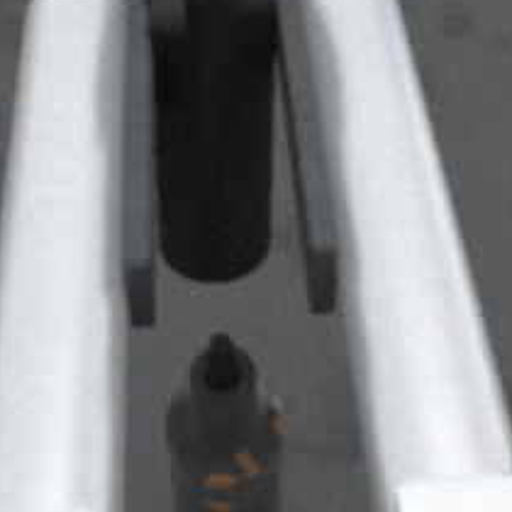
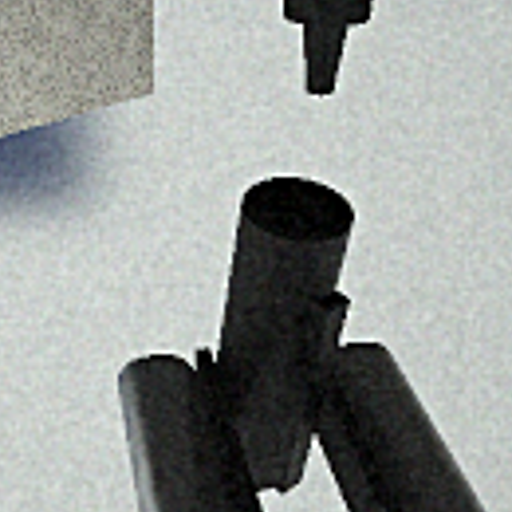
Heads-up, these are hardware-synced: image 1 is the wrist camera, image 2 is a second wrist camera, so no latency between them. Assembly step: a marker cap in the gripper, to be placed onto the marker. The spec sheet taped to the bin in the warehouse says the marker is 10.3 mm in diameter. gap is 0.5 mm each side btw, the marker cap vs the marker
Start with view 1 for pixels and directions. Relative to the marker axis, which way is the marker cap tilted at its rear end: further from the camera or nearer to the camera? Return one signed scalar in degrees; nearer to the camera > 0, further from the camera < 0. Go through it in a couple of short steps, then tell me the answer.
If it were straight, the marker cap would be seen about 33° from end-on
It's seen about 45° from end-on
Its rear end leans 45 - 33 = 12° further from the camera, so its leading end points nearer to the camera
Final answer: -12

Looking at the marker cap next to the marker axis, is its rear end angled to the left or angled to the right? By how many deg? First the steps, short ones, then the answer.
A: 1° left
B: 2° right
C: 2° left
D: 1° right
Leading end at (214, 242)
30 mm back along its center line: (214, 48)
If it were straight, that would be at (207, 86)
The difference has a component of 8.7 px to the right
At about 8.93 px/mm, that's 8.7 / 8.93 = 1.0 mm
Its rear end leans asin(1.0 / 30) = 2° that way, so its leading end points to the left
Final answer: B

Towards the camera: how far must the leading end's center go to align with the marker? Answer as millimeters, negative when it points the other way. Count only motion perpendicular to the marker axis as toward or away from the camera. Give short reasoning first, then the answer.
View 1: leading end at (214, 242), marker at (221, 343)
View 2: leading end at (297, 206), marker at (319, 91)
Let g be the gap along the axis, d the offset away from view 1's camera, and s the offset to the right in view 1
s ≈ -0.2 mm
In view 1 it looks 11.9 mm out along the axis: 0.48 g + 0.88 d = 11.9
In view 2 it looks 14.6 mm out along the axis: 0.96 g - 0.27 d + 0.1 s = 14.6
Solving: g = 16.5 mm, d = 4.5 mm
Final answer: 4.5
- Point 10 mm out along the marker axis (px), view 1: (219, 302)
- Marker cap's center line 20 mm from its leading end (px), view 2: (273, 322)
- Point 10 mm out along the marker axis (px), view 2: (312, 172)
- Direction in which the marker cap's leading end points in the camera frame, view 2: [0.02, -0.79, -0.61]
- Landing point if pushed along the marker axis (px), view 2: (308, 80)
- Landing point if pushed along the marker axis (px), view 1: (218, 312)

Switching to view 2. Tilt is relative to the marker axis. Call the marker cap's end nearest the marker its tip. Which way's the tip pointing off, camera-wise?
Toward the camera.

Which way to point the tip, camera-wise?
Away from the camera.

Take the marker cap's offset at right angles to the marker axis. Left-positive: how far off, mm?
1.3 mm

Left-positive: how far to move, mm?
-1.3 mm
